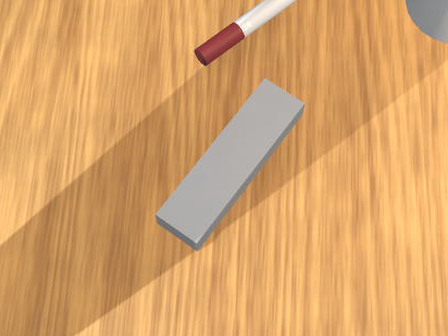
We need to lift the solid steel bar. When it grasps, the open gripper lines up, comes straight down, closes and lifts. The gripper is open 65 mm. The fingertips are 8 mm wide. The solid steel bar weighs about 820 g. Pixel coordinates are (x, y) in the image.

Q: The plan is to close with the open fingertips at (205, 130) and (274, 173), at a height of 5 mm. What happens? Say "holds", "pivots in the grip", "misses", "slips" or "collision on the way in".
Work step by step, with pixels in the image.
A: Way in: clear.
The fingers overlap it by 15 mm from their tips.
Width at the pads: 37 mm
Once gripped, the pads press on it head-on.
Weight: about 820 g
Center of mass: (232, 162), 12 mm horizontally from the middle of where it's gripped
The pads can hold that.
Answer: holds
